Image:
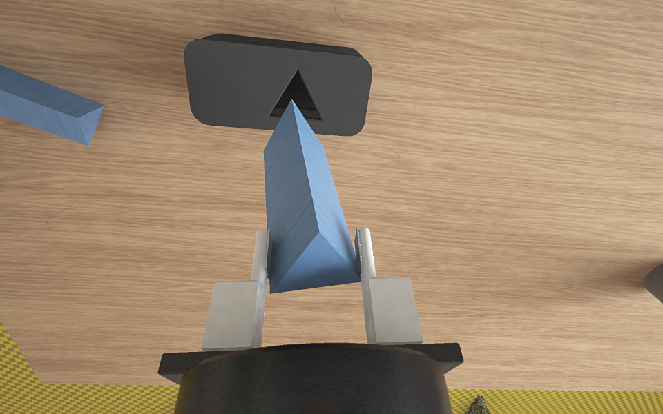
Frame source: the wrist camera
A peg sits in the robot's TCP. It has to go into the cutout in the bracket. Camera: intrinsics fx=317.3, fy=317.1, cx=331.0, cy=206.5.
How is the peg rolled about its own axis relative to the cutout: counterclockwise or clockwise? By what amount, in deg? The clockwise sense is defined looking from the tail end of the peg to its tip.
5 degrees counterclockwise
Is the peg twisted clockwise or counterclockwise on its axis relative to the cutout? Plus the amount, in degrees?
5 degrees counterclockwise
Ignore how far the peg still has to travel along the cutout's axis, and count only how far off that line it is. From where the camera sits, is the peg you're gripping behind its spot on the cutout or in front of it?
Behind
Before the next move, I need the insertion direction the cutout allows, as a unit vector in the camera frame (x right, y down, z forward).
[-0.05, -0.53, 0.84]
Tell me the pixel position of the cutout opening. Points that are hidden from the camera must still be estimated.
(296, 103)
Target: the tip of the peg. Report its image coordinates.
(293, 133)
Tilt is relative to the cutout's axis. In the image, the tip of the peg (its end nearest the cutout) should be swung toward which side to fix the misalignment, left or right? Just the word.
right
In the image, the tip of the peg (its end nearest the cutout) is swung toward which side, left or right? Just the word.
left
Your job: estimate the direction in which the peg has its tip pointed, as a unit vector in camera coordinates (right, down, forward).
[-0.18, -0.67, 0.72]
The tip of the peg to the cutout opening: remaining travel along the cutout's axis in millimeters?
Can't tell exactly from nearly end-on: roughly 29 to 55 mm. A look from the side would settle it.
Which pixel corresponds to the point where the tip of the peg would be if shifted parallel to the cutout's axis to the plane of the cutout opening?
(296, 112)
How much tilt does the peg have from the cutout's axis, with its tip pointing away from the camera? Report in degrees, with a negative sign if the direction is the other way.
-9
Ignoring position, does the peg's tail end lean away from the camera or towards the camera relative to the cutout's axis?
away
